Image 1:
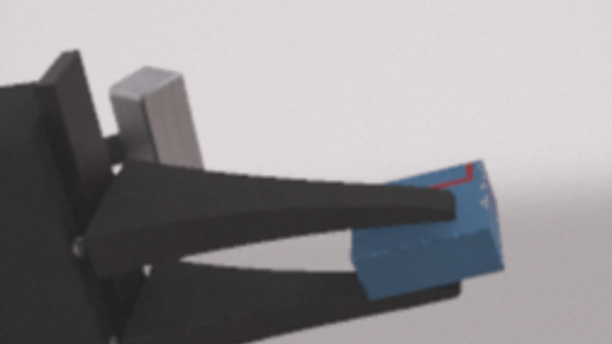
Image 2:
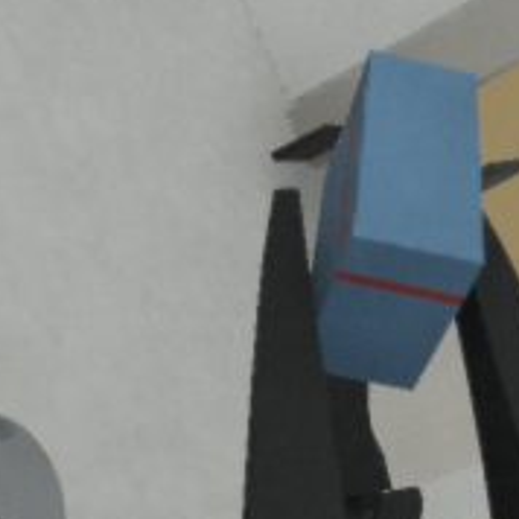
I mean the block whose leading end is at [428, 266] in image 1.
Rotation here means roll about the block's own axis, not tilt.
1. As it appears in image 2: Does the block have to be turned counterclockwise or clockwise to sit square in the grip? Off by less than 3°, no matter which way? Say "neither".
counterclockwise
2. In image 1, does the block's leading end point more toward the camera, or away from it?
toward
